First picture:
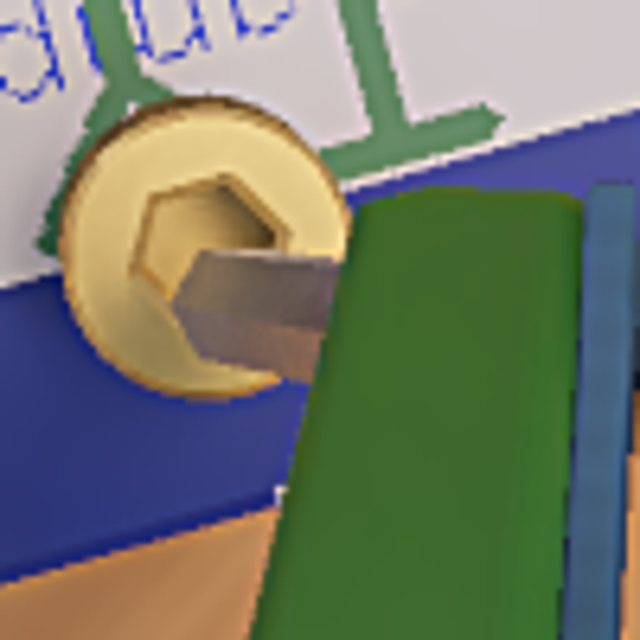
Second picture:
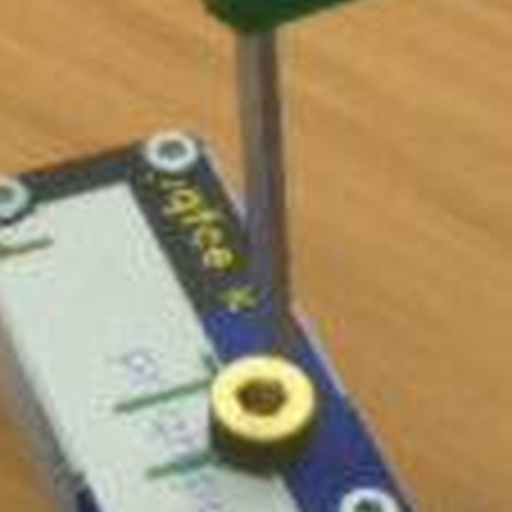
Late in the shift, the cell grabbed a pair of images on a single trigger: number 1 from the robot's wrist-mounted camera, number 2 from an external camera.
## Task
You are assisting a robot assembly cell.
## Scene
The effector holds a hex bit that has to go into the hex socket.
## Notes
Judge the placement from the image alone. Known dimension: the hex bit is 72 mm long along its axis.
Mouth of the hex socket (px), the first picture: [209, 254]
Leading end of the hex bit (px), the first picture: [227, 303]
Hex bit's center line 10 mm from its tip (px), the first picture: [303, 316]
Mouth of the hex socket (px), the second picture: [262, 395]
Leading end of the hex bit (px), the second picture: [274, 349]
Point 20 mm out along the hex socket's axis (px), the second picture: [271, 272]
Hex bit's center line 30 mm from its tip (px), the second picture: [259, 115]
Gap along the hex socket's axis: 7 mm
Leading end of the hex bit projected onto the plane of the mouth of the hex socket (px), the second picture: [270, 392]
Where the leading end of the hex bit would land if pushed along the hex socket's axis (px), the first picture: [216, 280]
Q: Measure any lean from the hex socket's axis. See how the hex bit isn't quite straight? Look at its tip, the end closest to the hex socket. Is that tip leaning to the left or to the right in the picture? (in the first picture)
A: Left
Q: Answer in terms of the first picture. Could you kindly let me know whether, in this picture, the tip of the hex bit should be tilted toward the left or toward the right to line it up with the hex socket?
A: The tip should be tilted toward the right.
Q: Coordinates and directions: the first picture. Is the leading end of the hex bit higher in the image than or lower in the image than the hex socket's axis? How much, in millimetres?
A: Lower, 1 mm
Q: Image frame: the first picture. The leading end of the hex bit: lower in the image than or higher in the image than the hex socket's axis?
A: Lower
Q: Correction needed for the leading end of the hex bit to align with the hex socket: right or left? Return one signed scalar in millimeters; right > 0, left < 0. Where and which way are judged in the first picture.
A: 0
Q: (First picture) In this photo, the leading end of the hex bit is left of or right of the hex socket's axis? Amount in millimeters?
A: 0 mm
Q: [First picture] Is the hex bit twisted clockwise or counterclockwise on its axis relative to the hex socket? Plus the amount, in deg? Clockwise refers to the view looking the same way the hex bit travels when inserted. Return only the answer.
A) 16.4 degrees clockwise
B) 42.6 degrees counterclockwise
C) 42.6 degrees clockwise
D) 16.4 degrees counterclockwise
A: A
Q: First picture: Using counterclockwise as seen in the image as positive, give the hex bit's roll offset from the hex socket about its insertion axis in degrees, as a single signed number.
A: -16.4
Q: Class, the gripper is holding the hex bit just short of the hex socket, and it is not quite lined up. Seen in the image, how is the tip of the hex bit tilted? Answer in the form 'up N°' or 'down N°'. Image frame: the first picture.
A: down 4.3°
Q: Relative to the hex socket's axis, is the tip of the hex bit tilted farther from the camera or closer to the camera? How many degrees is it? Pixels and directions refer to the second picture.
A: Closer, 11.1 degrees
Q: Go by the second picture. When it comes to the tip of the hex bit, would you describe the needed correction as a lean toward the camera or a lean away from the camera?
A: Away
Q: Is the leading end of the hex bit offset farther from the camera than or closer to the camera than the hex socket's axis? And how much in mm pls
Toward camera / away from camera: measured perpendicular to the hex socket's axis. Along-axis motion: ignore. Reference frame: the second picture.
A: 0 mm
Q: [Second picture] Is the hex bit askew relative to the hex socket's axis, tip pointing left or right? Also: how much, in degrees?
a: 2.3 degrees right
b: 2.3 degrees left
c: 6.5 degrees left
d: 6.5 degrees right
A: d
